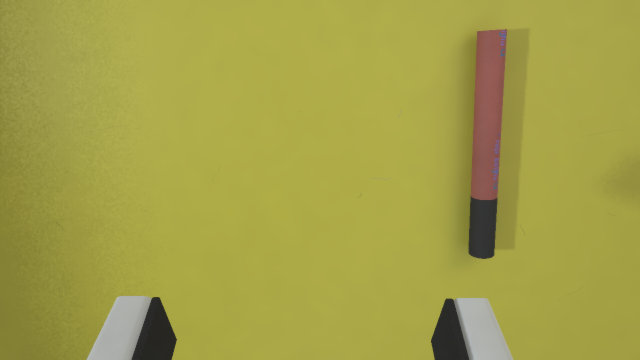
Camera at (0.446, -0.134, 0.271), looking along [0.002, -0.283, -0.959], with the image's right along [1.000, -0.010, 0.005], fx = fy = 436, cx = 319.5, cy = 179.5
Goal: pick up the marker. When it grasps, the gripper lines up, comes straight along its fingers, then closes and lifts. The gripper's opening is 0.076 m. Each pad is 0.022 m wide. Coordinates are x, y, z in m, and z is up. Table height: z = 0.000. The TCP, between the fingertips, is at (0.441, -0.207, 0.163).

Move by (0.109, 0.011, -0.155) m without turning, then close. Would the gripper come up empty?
No

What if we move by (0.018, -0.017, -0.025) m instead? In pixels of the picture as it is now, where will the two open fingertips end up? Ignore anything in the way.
(249, 318) and (466, 319)

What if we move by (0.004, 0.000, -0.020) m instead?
(202, 283) and (434, 284)

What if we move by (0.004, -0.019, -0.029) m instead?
(213, 317) and (424, 318)

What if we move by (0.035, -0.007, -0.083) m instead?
(302, 226) and (463, 227)

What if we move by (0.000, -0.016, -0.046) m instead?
(211, 285) and (404, 286)

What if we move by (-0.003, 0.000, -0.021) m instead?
(182, 280) and (411, 281)

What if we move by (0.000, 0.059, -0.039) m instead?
(188, 95) and (418, 96)
